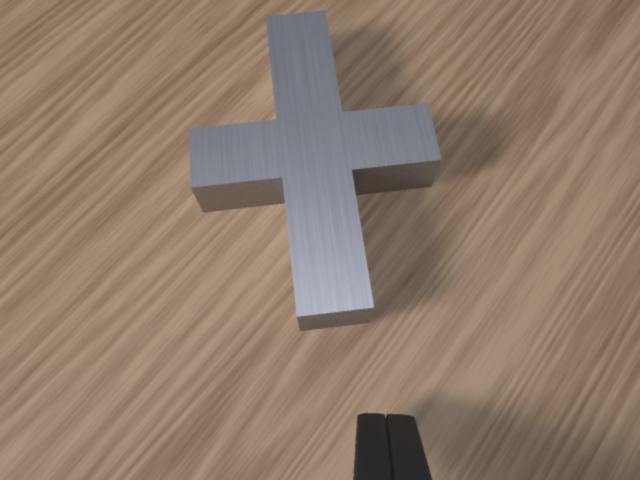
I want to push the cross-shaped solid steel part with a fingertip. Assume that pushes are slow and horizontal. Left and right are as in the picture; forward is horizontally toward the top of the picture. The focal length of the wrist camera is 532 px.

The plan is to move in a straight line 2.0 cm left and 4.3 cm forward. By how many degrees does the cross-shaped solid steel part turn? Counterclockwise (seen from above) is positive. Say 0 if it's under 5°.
-13
